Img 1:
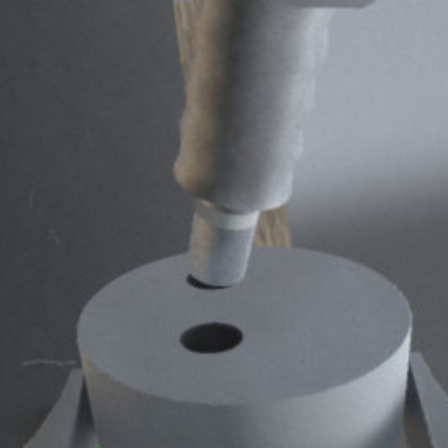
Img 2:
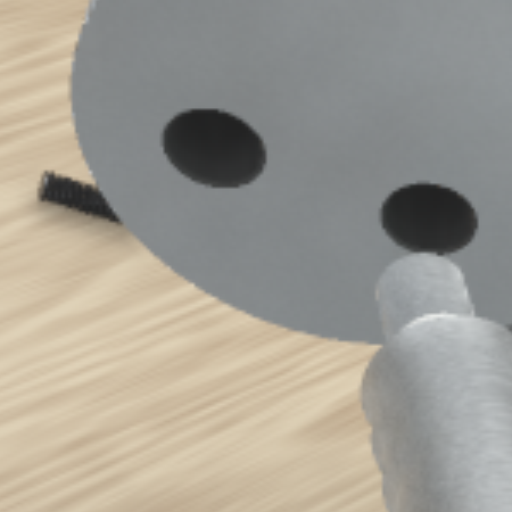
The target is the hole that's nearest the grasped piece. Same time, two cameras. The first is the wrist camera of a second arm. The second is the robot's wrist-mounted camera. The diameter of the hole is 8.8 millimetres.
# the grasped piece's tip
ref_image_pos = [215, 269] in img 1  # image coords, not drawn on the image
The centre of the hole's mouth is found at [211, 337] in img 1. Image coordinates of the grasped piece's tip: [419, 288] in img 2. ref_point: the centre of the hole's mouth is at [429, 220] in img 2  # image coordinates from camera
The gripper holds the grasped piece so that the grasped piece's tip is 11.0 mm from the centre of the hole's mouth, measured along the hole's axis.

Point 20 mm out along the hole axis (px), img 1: [201, 212]
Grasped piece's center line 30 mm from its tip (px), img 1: [255, 64]
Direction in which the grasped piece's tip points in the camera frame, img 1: [-0.24, 0.72, 0.65]
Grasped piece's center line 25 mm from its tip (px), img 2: [470, 462]
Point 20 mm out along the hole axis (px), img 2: [414, 369]
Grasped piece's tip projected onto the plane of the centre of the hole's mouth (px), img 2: [427, 208]
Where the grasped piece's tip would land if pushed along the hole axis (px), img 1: [220, 335]
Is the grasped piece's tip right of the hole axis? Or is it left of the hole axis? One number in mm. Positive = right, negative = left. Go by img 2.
-0.2
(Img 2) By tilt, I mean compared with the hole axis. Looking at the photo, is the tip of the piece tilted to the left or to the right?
To the left.
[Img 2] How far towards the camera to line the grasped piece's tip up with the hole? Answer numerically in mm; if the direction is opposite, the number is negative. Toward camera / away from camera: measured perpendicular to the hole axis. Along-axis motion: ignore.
-1.5
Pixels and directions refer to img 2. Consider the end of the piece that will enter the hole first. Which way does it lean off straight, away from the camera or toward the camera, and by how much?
Away from the camera, 10°
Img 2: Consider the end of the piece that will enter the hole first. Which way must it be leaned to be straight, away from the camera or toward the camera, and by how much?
Toward the camera, 10°
